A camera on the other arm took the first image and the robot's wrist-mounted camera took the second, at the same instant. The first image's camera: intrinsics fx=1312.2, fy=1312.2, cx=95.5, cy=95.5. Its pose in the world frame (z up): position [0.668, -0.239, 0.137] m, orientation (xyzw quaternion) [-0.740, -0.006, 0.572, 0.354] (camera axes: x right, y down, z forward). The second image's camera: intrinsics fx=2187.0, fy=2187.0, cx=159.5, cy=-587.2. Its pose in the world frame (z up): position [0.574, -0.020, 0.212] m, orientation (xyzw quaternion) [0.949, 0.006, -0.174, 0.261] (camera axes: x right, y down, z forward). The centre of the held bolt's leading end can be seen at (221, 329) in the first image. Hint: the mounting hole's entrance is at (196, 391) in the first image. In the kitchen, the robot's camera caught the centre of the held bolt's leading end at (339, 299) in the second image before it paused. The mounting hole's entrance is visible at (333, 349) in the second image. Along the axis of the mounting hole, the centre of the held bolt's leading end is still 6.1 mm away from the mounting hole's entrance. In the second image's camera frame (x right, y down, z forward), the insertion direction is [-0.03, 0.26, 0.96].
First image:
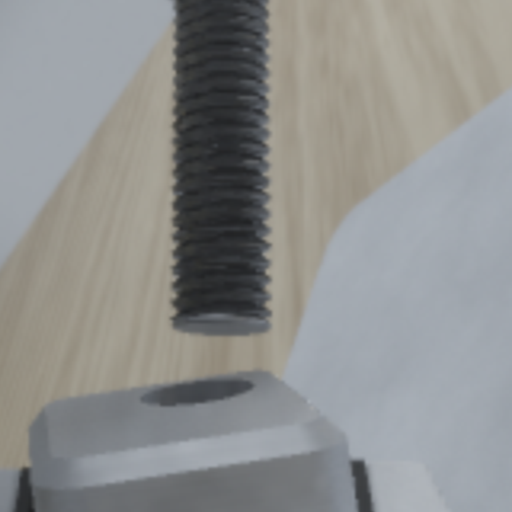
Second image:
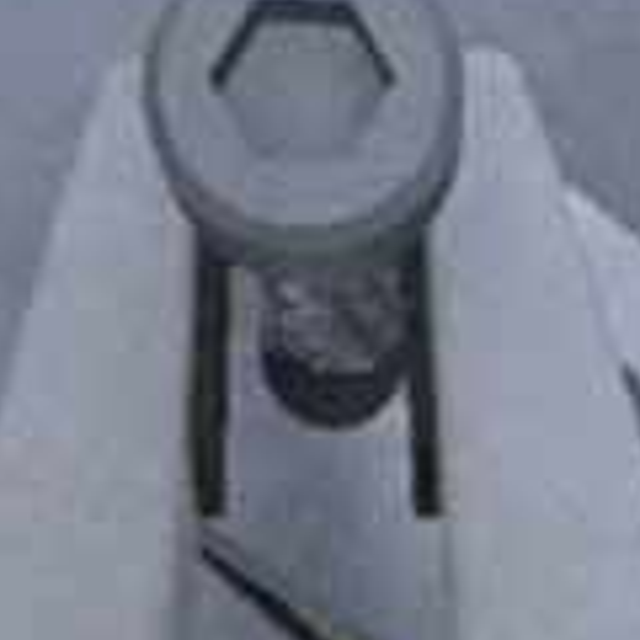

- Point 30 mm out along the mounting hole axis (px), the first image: (159, 125)
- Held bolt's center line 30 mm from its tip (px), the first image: (221, 79)
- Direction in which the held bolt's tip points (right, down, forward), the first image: [-0.03, 0.95, -0.31]
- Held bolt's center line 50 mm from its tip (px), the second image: (314, 154)
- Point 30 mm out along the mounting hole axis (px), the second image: (375, 411)
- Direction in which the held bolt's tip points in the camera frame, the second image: [0.10, 0.53, 0.84]
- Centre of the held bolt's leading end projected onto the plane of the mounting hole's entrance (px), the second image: (332, 290)
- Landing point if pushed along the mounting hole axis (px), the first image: (228, 382)

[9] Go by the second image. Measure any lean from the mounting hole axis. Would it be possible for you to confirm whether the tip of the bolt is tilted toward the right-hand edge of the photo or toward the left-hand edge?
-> It is tilted toward the right-hand edge.

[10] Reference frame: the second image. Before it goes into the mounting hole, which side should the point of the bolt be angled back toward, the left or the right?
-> It should be angled back toward the left.

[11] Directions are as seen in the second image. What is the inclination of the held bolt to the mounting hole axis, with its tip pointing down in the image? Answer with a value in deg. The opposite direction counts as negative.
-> 17

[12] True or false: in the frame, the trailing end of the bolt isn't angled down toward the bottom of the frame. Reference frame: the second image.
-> True

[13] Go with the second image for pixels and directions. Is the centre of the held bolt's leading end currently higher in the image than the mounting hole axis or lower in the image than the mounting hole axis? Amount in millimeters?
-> Higher, 4.7 mm

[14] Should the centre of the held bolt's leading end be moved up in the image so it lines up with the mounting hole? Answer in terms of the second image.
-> No

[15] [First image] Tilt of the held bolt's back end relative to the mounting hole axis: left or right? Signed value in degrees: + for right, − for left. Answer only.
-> 8

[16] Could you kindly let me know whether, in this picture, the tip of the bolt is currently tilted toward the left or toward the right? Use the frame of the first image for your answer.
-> The tip is tilted toward the left.
